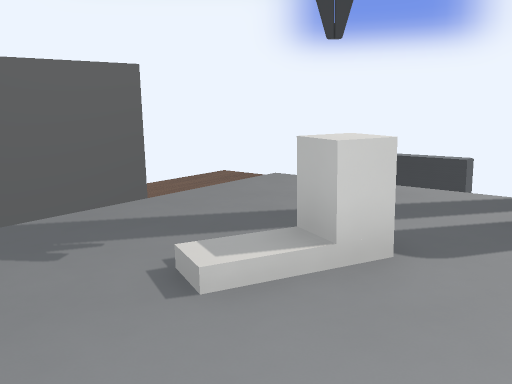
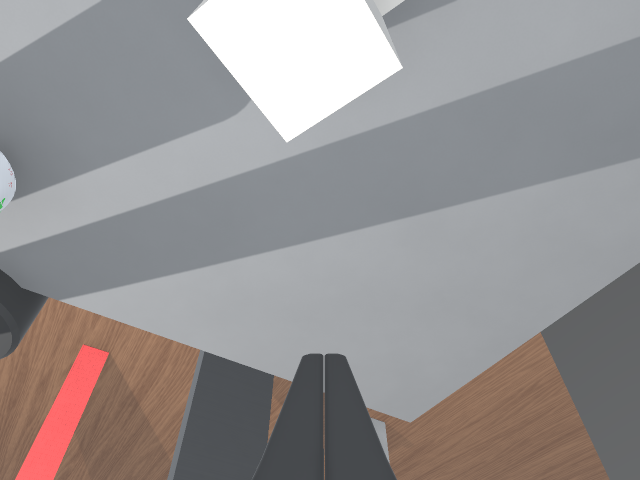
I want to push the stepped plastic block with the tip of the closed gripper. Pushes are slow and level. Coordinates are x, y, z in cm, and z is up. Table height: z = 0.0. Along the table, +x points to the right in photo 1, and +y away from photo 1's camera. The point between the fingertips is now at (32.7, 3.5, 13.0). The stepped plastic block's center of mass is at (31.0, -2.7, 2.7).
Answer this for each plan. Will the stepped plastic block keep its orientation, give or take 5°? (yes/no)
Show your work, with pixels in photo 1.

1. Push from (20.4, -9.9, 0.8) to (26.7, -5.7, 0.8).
Center of mass: (320, 211)
Path: (99, 294) to (245, 261)
Looking along the push, its line passes 0.1 cm right of the center of mass.
That leaves almost no lever to turn it.
Answer: yes
